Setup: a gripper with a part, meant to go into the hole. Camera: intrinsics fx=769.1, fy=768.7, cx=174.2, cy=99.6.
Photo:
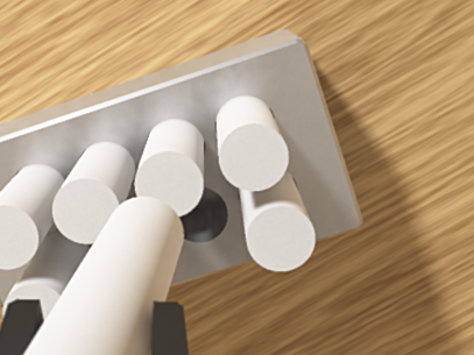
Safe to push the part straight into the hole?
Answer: No. Swing the part's rear end 4 deg right, pivoting on its tip. Shift the part 12.8 mm right and 14.2 mm farther from the camera. Then push it straight in.
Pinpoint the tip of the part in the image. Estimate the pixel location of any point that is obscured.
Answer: [146, 232]
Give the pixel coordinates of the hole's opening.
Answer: [198, 214]
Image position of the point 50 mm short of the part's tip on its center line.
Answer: [97, 338]
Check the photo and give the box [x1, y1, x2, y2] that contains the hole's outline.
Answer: [169, 186, 227, 242]
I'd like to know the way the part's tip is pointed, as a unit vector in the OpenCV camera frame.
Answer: [0.12, -0.17, 0.98]
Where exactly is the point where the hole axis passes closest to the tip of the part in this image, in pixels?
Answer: [196, 299]
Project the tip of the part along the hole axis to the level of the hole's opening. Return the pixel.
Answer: [161, 164]
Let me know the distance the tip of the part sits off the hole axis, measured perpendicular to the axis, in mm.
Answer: 19.1 mm
